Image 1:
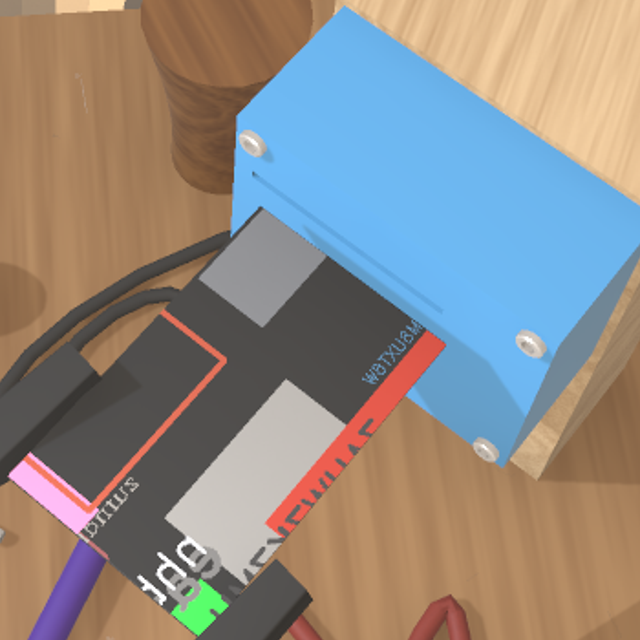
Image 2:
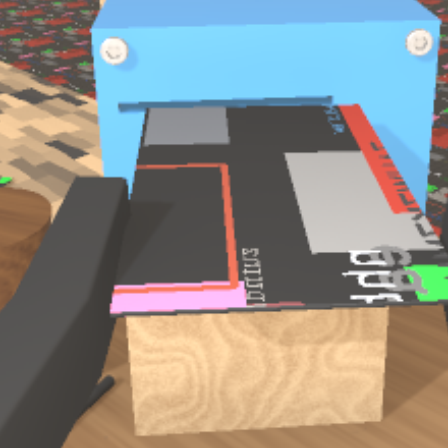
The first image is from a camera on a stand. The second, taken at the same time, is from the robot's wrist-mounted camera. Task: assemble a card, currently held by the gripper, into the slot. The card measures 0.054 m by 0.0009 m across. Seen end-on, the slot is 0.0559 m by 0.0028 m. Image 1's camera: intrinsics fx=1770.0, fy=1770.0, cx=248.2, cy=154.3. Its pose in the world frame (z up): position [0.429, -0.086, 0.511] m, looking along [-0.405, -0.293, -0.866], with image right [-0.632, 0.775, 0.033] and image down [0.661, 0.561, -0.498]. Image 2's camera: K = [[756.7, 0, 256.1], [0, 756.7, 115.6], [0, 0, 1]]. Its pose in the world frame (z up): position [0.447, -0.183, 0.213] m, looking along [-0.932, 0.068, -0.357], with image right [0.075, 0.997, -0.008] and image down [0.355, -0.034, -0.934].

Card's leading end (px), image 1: (351, 274)
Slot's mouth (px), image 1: (345, 241)
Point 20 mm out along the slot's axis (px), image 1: (291, 301)
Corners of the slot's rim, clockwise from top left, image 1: (252, 170), (443, 309), (441, 314), (251, 176)
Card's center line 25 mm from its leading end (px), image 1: (283, 351)
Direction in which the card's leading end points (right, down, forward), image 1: [0.63, -0.66, 0.40]
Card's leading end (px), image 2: (253, 107)
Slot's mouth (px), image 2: (226, 104)
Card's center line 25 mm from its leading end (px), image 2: (261, 146)
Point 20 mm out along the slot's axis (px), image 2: (229, 133)
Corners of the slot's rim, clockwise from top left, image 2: (118, 102), (332, 96), (332, 106), (118, 113)
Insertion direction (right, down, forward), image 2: [-0.08, -0.36, 0.93]
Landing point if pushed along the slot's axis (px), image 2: (251, 99)
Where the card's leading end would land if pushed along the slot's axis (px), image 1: (368, 255)
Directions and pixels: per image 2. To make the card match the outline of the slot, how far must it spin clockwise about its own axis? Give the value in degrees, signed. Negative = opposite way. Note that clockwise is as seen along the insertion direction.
-1
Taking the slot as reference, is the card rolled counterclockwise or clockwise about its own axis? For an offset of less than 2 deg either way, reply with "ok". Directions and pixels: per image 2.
ok
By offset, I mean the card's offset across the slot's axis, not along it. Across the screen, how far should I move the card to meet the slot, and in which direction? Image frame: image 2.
6.7 mm to the left
